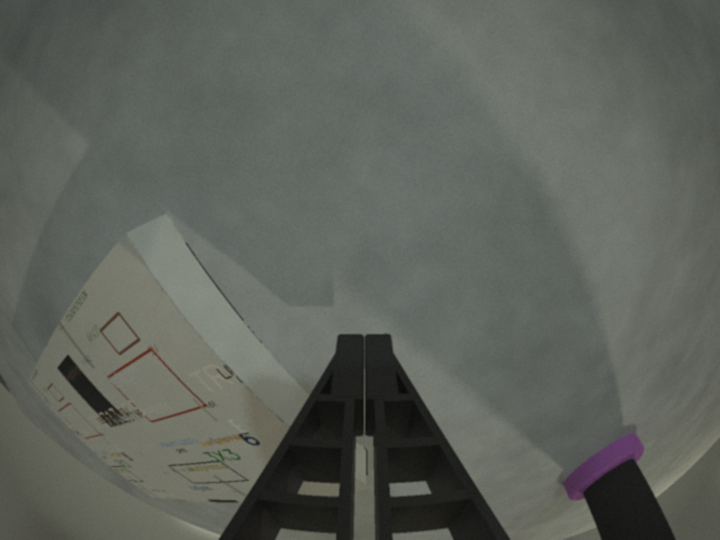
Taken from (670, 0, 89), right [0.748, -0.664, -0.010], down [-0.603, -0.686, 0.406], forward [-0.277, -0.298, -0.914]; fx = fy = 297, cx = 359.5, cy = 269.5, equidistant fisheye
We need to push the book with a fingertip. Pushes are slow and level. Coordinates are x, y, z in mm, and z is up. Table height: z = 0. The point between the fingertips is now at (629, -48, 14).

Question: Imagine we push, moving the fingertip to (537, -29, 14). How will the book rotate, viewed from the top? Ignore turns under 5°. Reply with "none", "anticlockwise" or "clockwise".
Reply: none

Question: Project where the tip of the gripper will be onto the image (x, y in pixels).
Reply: (192, 416)

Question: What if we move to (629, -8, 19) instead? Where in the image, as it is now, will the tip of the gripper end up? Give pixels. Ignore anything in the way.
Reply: (267, 279)

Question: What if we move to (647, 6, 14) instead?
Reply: (279, 191)

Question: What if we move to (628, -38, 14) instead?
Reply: (341, 336)
